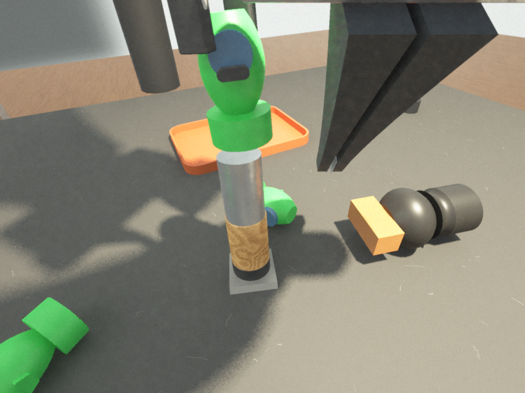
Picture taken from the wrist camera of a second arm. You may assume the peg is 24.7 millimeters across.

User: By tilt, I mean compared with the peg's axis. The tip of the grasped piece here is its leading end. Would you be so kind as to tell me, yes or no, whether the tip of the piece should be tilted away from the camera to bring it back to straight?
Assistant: No
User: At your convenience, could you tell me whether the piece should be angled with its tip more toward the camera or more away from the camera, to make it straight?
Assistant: Toward
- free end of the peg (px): (238, 154)
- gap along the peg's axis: 12.4 mm
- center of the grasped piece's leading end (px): (242, 138)
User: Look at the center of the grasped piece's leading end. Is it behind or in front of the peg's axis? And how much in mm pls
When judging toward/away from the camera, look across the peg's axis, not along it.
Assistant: in front, 8.9 mm
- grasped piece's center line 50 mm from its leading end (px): (225, 19)
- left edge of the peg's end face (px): (216, 156)
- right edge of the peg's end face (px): (261, 152)
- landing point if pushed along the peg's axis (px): (245, 160)
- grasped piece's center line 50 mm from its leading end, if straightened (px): (230, 18)
